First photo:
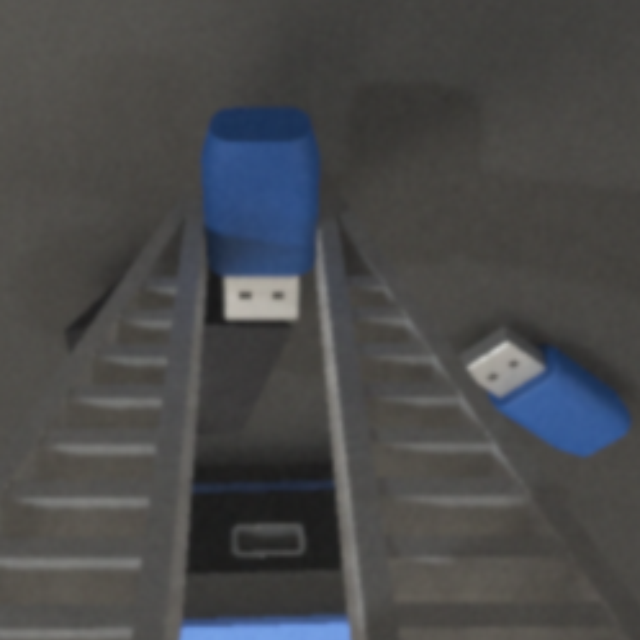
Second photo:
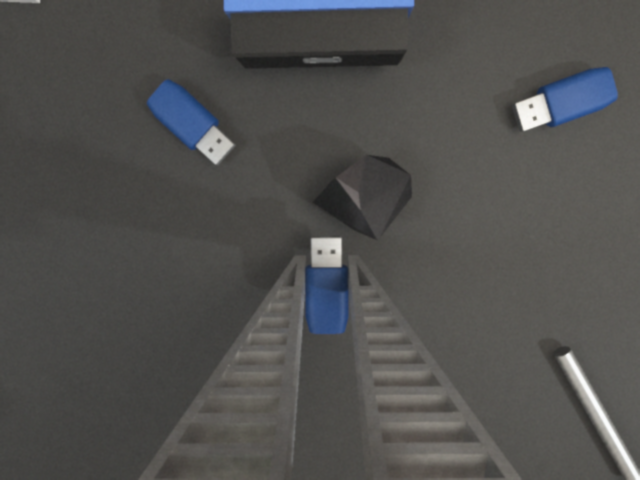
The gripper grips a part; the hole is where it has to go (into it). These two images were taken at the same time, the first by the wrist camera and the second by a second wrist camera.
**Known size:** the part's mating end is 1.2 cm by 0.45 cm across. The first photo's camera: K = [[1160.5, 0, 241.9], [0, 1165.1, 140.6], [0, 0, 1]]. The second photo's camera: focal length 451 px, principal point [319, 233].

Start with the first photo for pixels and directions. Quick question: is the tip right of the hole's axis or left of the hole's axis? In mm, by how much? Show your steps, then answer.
Tip at [261, 309], hole at [268, 539]
Gap along the axis ≈ 67.9 mm
Pushed straight in, it lands at [264, 539]
Its miss has a component of 4.2 px left
Scale that way ≈ 4.94 px/mm
Offset = 4.2 / 4.94 = 0.9 mm
Final answer: left, 0.9 mm

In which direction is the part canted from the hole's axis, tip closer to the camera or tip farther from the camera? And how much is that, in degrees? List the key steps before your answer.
If it were straight, the part would be seen about 43° from end-on
It's seen about 43° from end-on
Its back end leans 43 - 43 = 0°
Final answer: 0°

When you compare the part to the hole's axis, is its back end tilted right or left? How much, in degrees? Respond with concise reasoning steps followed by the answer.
Tip at [261, 309]
30 mm back along its center line: [260, 171]
If it were straight, that would be at [260, 171]
The difference has a component of 0.0 px left
At about 6.69 px/mm, that's 0.0 / 6.69 = 0.0 mm
Its back end leans asin(0.0 / 30) = 0° that way
Final answer: 0°

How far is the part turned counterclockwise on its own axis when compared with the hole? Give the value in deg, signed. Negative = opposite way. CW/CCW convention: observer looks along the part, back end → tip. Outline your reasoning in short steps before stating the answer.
Across its tip, its midline runs from [225, 309] to [298, 308]
Matched to the hole, that would run from [225, 310] to [298, 308]
So it's rolled about 1° clockwise
Final answer: -1

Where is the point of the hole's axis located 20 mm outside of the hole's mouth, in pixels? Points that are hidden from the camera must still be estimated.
[268, 481]

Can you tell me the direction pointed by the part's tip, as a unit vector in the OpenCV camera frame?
[0.02, 0.78, 0.63]

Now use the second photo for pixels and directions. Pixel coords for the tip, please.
[326, 236]

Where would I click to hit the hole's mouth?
[322, 60]

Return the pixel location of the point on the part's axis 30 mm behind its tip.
[327, 309]

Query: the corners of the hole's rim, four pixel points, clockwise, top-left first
[305, 58], [339, 58], [339, 61], [306, 62]

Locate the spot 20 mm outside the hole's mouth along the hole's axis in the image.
[322, 114]

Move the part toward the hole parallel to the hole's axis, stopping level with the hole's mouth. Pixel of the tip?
[324, 60]
